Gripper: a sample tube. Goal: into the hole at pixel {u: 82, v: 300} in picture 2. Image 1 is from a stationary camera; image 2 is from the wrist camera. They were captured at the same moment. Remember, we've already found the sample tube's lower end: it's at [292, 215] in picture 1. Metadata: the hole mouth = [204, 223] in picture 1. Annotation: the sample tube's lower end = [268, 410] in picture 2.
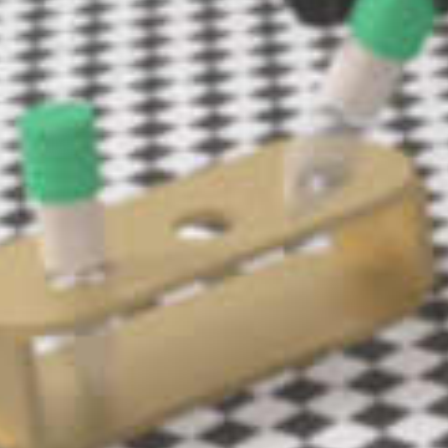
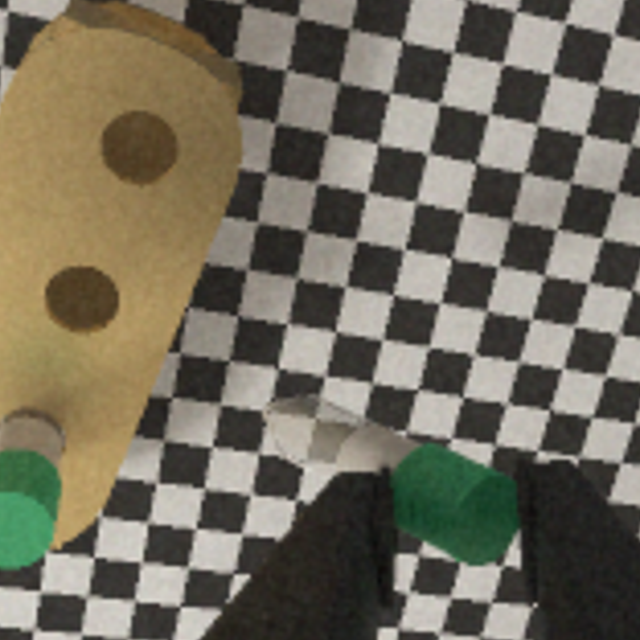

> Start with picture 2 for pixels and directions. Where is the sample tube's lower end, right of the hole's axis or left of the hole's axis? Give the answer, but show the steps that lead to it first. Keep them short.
Tip at [268, 410], hole at [82, 300]
Gap along the axis ≈ 10.3 mm
Pushed straight in, it lands at [264, 379]
Its miss has a component of 183.9 px right
Scale that way ≈ 7.16 px/mm
Offset = 183.9 / 7.16 = 25.7 mm
So: Right

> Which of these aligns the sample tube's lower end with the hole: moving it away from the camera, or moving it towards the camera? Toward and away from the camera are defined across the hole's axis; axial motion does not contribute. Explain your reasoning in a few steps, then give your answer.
Picture 2: tip at [268, 410], hole at [82, 300]
Picture 1: tip at [292, 215], hole at [204, 223]
Let g be the gap along the axis, d the offset away from picture 2's camera, and s the offset to the right in picture 2
s ≈ 25.7 mm
In picture 2 it looks 10.0 mm out along the axis: 0.37 g + 0.91 d - 0.17 s = 10.0
In picture 1 it looks -0.5 mm out along the axis: 0.92 g - 0.31 d - 0.25 s = -0.5
Solving: g = 10.3 mm, d = 11.6 mm
So: Towards

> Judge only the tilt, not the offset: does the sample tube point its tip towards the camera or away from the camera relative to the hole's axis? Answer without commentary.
Away
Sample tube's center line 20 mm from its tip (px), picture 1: [346, 110]
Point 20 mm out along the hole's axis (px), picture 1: [188, 102]
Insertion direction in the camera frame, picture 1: [0.09, 0.91, 0.40]
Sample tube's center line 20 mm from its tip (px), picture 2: [355, 454]
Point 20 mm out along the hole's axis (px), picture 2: [70, 357]
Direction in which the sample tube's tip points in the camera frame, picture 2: [-0.66, -0.27, 0.70]
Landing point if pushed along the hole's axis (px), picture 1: [299, 279]

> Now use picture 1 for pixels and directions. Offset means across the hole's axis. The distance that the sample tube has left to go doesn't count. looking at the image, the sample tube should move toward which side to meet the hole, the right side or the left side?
the left side

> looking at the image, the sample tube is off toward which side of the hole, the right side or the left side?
the right side
